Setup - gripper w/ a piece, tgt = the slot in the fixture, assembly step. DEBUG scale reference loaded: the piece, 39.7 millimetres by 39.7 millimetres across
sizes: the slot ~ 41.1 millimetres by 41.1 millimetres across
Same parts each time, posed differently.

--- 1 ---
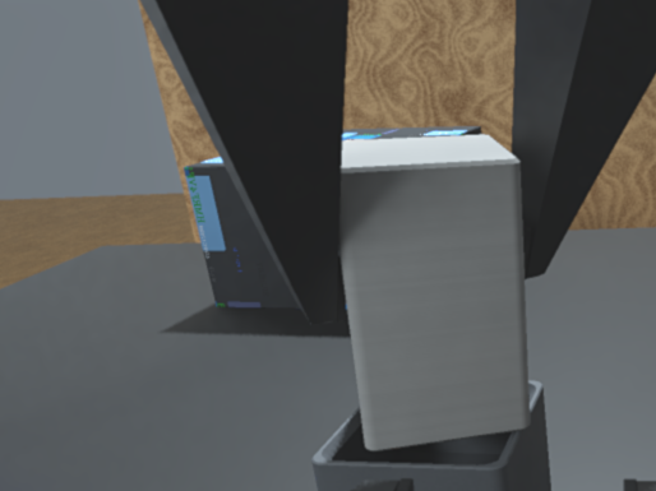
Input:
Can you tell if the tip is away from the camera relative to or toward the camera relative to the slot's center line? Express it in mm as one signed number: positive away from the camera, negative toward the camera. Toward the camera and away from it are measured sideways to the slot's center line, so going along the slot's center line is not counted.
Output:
3.7

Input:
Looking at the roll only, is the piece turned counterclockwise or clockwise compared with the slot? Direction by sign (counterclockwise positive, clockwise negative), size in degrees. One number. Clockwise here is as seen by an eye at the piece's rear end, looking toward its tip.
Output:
25

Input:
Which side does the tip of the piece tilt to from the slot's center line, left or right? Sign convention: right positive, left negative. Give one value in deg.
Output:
-2

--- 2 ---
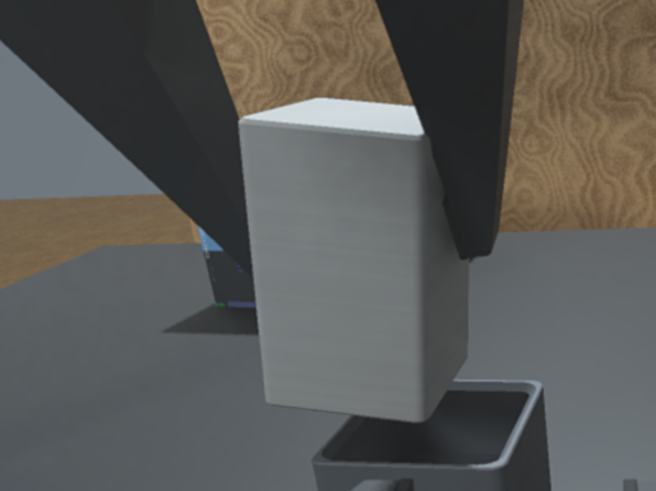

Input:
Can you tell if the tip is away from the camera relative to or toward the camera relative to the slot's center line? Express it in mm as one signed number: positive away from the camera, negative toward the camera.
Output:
7.0

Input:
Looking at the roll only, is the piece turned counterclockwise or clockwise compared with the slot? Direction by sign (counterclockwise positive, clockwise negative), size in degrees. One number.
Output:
2

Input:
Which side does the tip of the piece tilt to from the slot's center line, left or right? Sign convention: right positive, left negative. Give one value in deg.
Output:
-6

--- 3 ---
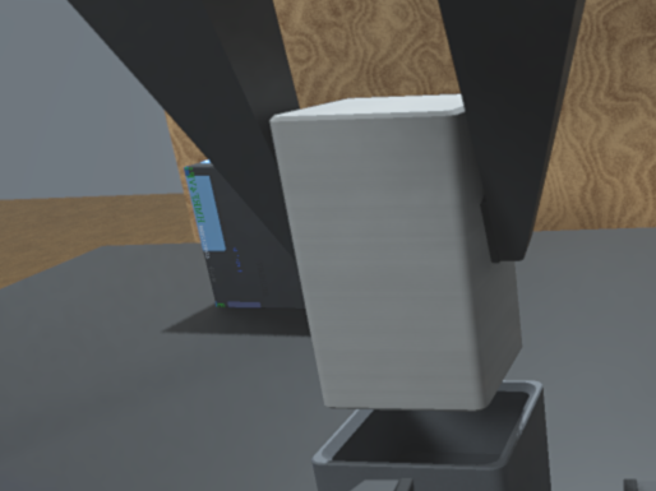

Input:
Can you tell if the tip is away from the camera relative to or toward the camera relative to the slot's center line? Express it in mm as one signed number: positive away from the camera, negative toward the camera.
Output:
0.0

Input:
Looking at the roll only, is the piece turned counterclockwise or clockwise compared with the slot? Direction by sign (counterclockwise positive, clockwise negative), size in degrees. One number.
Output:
0

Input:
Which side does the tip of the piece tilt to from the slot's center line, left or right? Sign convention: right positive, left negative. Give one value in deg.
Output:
0

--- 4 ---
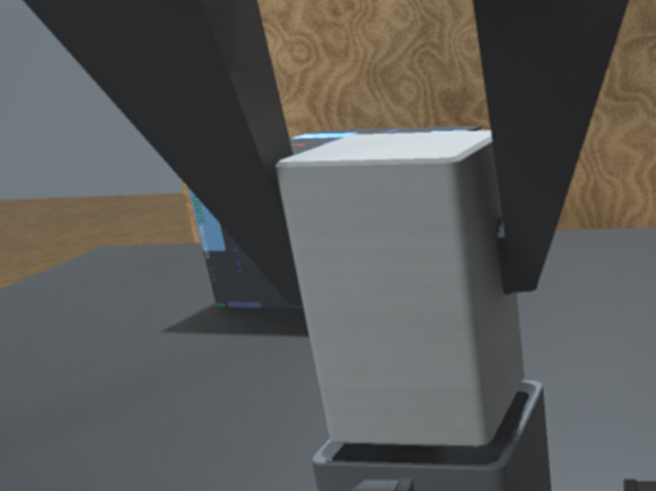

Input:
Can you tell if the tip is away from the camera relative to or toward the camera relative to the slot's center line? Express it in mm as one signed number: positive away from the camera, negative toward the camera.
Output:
-0.3

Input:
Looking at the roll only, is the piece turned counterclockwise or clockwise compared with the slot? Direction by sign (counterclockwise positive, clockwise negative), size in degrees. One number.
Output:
0

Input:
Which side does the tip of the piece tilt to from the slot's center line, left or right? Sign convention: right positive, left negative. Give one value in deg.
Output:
0

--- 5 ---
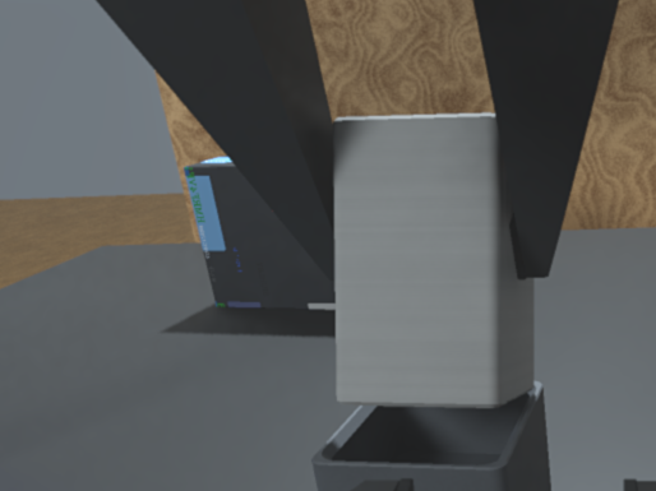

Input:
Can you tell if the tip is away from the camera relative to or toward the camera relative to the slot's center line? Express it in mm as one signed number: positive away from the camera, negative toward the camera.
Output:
-1.6

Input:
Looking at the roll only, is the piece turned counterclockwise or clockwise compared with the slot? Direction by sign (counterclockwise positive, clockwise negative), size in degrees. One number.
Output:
1

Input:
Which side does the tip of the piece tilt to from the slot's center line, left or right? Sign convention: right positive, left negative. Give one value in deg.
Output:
-7

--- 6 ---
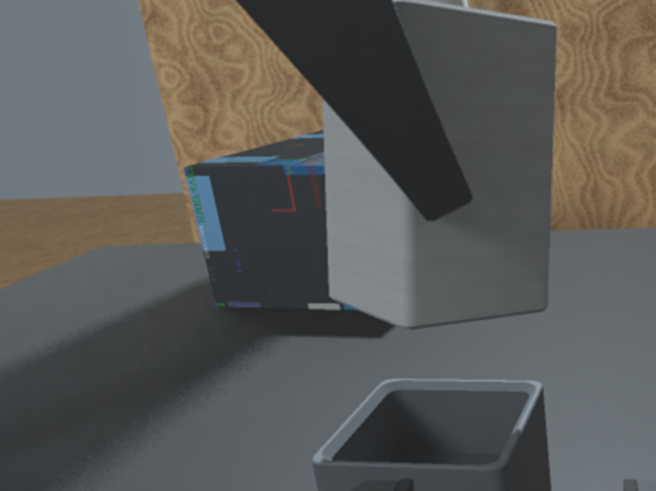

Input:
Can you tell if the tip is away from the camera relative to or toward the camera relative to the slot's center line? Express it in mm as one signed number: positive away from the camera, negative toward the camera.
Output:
0.3

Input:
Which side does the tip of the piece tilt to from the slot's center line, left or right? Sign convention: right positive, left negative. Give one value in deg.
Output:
-7

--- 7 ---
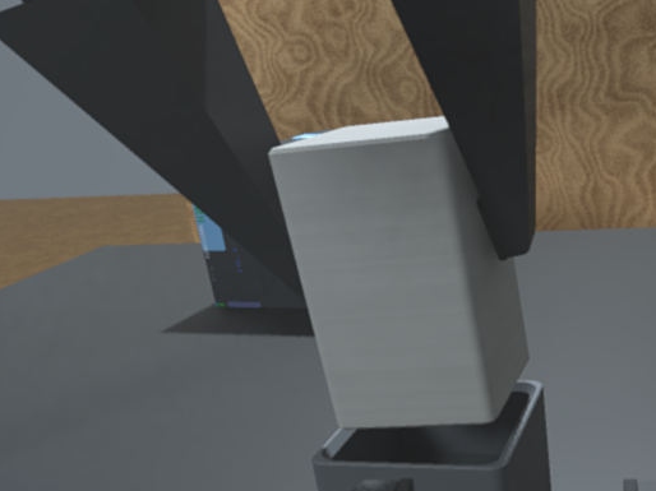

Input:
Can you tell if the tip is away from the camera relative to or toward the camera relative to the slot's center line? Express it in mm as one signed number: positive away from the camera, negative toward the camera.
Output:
1.5

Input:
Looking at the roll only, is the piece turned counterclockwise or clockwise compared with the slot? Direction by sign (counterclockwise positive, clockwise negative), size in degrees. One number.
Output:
0

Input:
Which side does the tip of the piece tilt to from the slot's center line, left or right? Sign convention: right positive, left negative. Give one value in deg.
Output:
4
